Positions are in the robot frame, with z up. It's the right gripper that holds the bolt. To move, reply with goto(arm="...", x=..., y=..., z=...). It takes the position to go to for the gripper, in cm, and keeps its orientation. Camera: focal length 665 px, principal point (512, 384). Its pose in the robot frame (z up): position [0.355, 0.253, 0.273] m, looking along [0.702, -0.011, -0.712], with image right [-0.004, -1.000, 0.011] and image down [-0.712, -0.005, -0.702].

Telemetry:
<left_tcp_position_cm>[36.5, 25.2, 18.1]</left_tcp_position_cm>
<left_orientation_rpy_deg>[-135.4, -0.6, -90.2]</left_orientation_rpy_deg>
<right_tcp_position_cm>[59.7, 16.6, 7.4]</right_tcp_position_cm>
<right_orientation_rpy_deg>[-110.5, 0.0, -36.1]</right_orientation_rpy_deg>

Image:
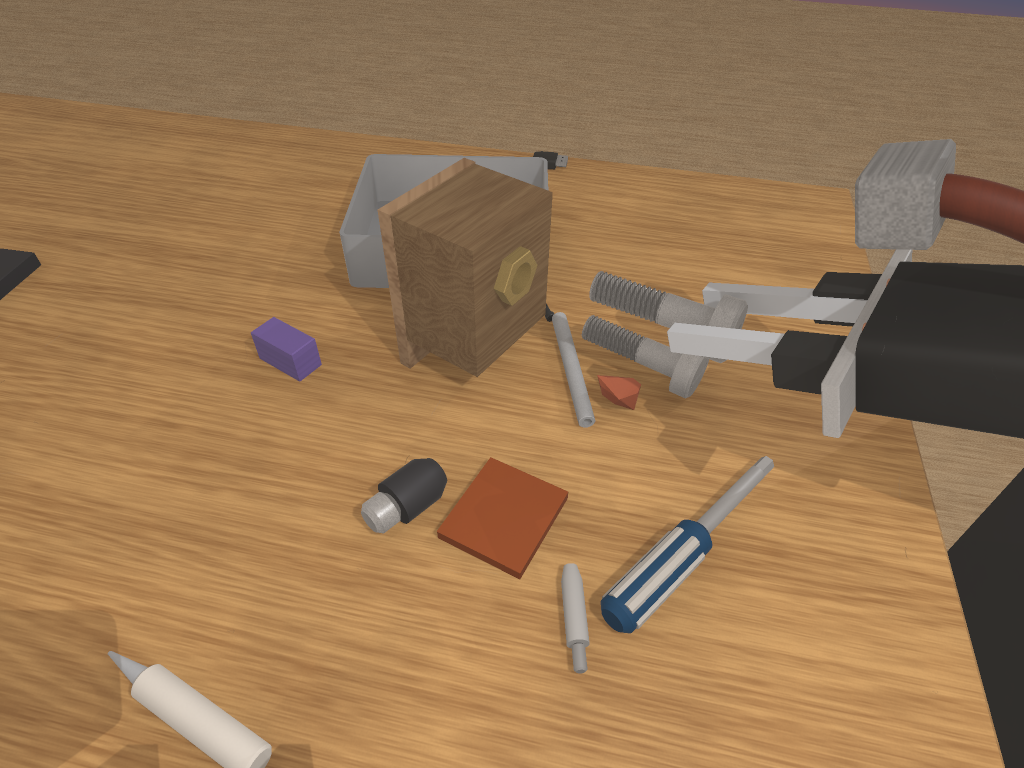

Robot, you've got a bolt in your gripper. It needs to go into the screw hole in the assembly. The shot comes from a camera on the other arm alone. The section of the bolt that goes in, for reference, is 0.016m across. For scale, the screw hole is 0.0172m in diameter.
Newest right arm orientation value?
[-110.5, 0.0, -36.1]
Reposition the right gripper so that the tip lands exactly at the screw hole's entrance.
goto(arm="right", x=60.4, y=20.3, z=7.3)
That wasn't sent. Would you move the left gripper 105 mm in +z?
goto(arm="left", x=36.5, y=25.2, z=28.6)
